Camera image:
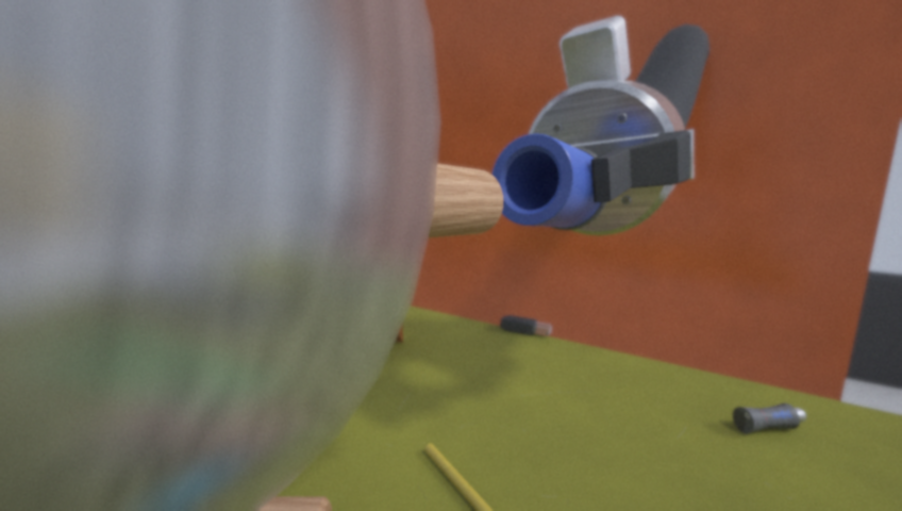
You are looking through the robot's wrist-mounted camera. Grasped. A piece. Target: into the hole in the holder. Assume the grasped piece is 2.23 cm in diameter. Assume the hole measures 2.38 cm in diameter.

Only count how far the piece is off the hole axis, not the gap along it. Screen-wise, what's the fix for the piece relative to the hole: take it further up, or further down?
Take it further up on the screen.
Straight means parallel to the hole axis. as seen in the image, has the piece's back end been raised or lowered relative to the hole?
it's been lowered.
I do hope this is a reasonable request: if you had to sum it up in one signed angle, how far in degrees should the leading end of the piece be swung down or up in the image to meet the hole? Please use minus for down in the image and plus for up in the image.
-3°
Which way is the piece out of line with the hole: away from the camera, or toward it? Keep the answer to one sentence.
It is out of line away from the camera.
